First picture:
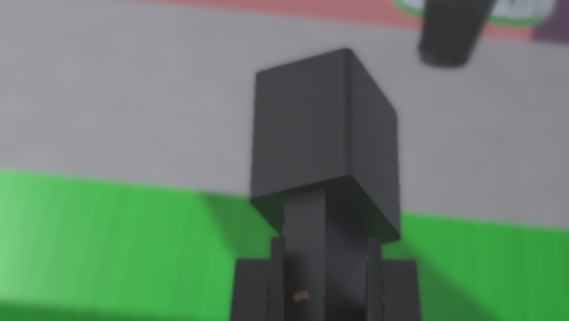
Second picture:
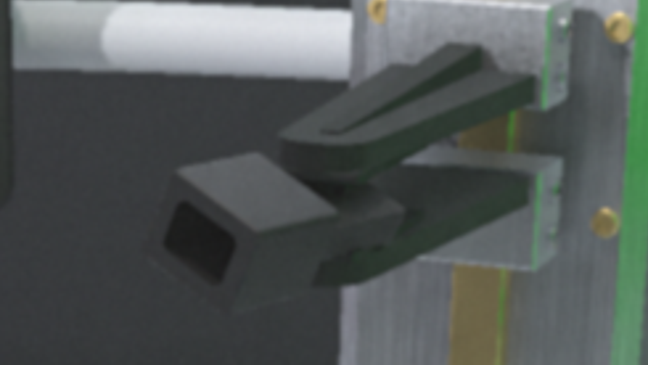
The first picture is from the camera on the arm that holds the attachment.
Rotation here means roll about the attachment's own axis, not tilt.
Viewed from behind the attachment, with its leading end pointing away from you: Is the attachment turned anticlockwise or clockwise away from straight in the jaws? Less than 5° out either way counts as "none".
Anticlockwise
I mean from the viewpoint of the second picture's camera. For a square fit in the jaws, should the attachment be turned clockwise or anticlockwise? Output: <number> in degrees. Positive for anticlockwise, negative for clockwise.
+24.7
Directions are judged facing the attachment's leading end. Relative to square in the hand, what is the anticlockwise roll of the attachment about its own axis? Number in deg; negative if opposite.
-24.7
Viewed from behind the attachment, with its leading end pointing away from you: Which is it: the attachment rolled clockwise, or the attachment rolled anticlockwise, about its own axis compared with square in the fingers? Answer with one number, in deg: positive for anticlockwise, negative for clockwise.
+24.7
